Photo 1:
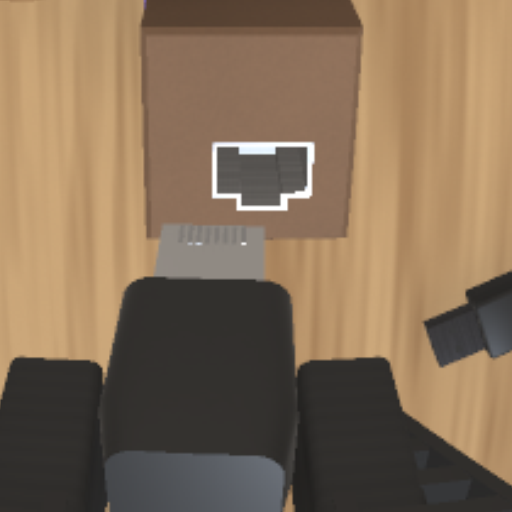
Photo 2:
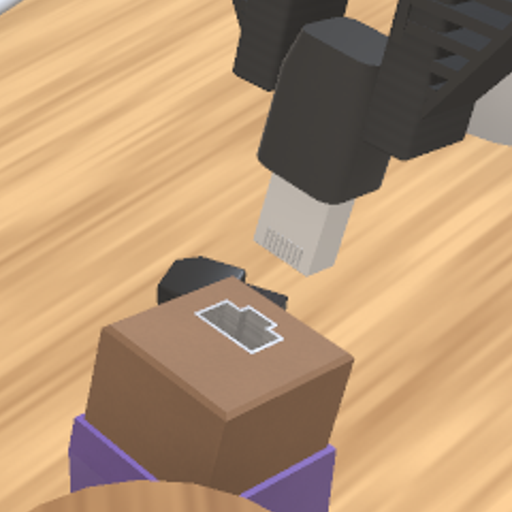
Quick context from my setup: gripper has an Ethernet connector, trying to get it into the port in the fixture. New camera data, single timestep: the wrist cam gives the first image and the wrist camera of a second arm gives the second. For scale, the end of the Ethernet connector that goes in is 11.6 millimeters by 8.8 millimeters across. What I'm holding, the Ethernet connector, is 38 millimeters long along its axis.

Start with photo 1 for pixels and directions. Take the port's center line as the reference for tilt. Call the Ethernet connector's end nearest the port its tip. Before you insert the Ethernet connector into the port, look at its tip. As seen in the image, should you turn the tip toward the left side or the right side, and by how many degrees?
The left side, 2 degrees

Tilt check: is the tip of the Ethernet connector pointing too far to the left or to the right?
right

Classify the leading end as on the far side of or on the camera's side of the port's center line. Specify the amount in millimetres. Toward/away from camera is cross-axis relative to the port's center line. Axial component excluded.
0 mm

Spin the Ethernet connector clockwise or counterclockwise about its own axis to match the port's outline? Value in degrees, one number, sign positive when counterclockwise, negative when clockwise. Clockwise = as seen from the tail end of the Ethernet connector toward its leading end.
0
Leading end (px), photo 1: [213, 247]
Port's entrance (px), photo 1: [262, 170]
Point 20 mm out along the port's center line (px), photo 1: [270, 256]
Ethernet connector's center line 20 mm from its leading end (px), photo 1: [204, 362]
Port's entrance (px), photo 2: [238, 326]
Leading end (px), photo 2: [292, 254]
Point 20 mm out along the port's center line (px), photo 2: [264, 225]
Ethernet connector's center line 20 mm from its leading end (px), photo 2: [326, 145]
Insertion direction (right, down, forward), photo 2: [-0.14, 0.85, 0.52]
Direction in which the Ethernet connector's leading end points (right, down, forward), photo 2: [-0.16, 0.83, 0.54]
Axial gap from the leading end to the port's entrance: 18 mm
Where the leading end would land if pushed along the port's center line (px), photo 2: [267, 346]
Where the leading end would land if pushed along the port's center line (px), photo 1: [213, 170]

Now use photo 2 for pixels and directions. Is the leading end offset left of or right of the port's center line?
Right

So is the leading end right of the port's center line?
Yes
